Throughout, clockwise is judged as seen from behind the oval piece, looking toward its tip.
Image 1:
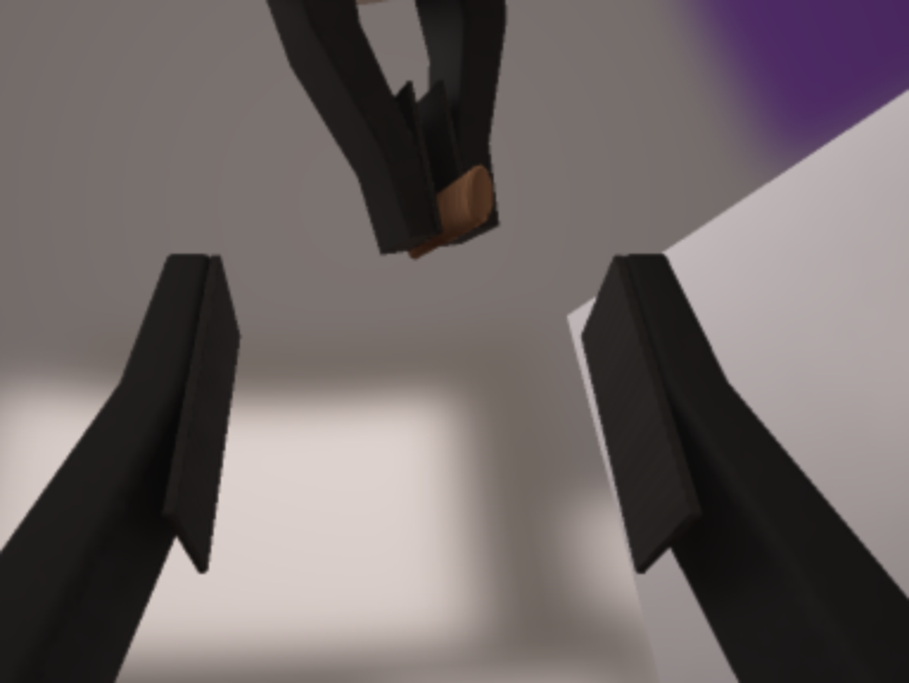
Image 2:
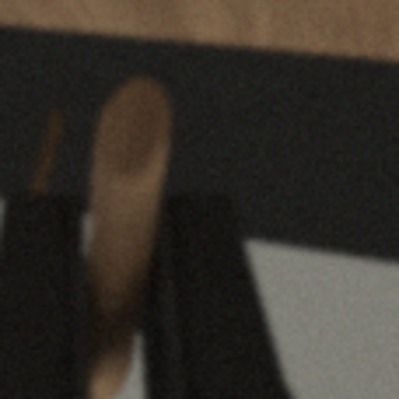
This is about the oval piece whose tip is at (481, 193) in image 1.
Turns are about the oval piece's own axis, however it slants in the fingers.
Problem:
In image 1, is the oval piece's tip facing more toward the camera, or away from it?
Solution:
toward
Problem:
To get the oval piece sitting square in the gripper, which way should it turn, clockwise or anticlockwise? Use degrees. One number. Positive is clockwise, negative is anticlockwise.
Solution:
+14.6
